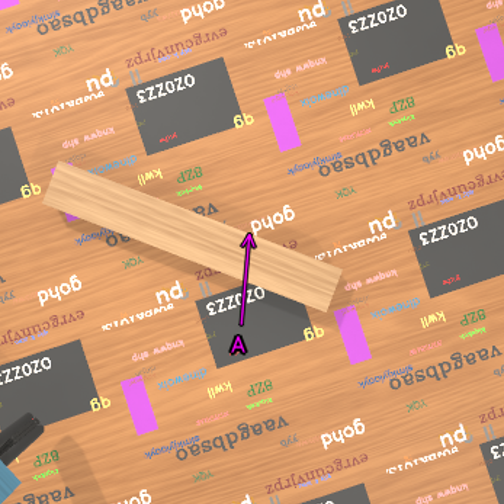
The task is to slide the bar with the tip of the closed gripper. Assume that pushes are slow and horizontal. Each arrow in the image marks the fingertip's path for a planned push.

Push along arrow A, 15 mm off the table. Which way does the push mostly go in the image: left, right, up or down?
up

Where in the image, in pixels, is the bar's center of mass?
(194, 237)

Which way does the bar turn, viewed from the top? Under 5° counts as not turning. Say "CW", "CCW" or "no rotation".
CCW
